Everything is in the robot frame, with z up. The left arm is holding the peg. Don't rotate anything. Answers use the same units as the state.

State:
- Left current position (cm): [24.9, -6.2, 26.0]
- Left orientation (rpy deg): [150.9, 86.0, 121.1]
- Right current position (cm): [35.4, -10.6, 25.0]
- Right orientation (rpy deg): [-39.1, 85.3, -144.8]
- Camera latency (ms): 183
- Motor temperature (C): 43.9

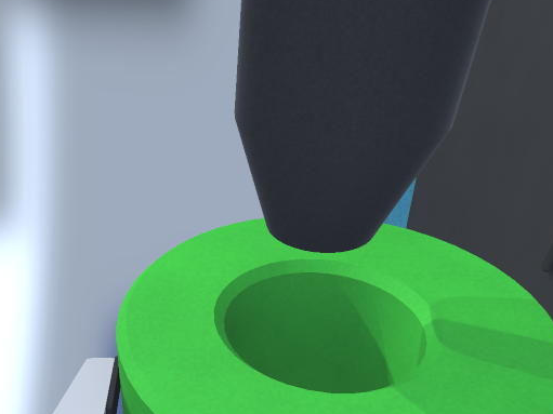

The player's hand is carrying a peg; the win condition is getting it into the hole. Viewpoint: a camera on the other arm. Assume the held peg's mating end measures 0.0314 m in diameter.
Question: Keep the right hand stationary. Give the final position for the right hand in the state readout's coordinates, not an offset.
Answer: [35.4, -10.6, 25.0]
